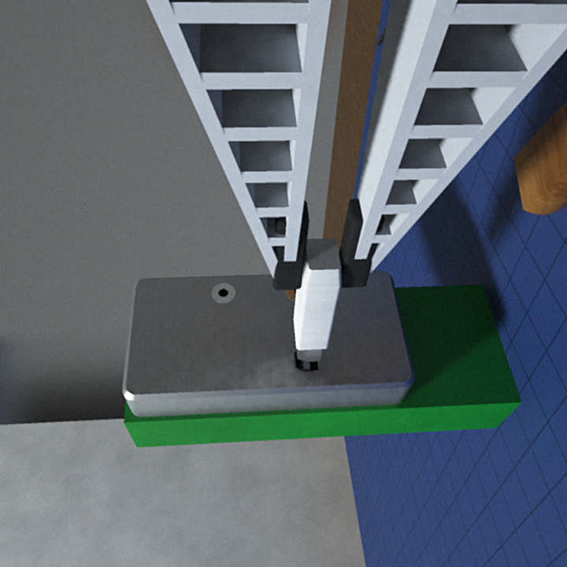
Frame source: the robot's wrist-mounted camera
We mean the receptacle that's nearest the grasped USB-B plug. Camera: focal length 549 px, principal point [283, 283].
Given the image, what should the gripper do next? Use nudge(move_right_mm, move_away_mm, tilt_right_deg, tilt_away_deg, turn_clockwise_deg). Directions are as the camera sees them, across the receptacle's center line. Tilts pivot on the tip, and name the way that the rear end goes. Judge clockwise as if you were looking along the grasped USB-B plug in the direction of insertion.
nudge(-0.1, 0.1, 0, 0, 0)

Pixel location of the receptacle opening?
[306, 359]

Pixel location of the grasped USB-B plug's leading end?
[307, 351]

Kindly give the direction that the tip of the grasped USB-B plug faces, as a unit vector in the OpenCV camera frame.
[-0.04, 0.58, 0.82]

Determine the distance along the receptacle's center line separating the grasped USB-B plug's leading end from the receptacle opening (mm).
6 mm

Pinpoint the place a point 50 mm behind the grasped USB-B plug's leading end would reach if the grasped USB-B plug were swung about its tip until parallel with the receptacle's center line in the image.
[323, 259]

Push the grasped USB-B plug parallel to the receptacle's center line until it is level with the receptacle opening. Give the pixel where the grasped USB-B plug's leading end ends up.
[306, 359]

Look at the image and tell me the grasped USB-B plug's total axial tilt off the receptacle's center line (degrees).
0°
